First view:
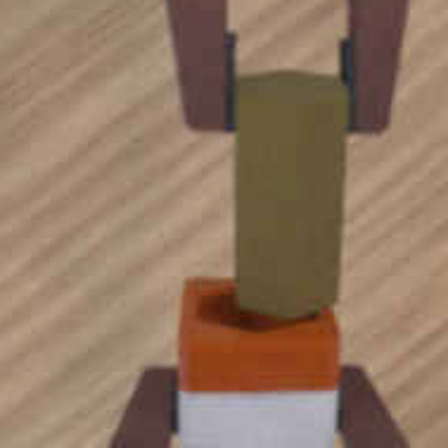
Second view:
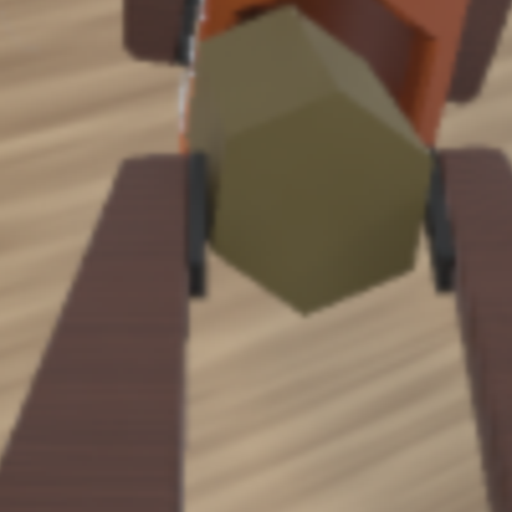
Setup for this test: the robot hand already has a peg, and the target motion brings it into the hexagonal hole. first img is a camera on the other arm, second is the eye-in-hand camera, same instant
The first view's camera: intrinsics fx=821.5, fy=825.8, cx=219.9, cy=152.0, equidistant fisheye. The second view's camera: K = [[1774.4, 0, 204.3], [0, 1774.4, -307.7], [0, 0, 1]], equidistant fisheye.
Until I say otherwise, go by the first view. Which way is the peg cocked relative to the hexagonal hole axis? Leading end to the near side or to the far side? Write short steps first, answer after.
If it were straight, the peg would be seen about 70° from end-on
It's seen about 61° from end-on
Its tail end leans 70 - 61 = 9° to the near side, so its leading end points to the far side
Answer: far side
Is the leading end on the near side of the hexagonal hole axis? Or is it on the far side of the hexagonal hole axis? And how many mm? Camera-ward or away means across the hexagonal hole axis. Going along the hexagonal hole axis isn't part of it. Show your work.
The first view: leading end at [285, 290], hexagonal hole at [256, 305]
The second view: leading end at [275, 99], hexagonal hole at [324, 82]
Let g be the gap along the axis, d the offset away from the first view's camera, and s the offset to the right in the first view
s ≈ 5.6 mm
In the first view it looks 3.1 mm out along the axis: 0.93 g + 0.36 d - 0.01 s = 3.1
In the second view it looks 0.6 mm out along the axis: 0.4 g + 0.82 d - 0.41 s = 0.6
Solving: g = 2.5 mm, d = 2.3 mm
Answer: 2.3 mm to the far side
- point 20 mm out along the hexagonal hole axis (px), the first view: [257, 206]
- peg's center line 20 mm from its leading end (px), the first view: [287, 197]
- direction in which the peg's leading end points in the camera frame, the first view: [0.01, 0.94, 0.34]
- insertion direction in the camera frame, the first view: [0.00, 0.98, 0.18]
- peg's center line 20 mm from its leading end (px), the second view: [295, 144]
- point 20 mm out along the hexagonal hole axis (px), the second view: [341, 154]
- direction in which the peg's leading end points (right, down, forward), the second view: [-0.07, -0.02, 1.00]
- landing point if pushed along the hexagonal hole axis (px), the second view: [273, 91]
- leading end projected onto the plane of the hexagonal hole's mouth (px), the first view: [284, 301]
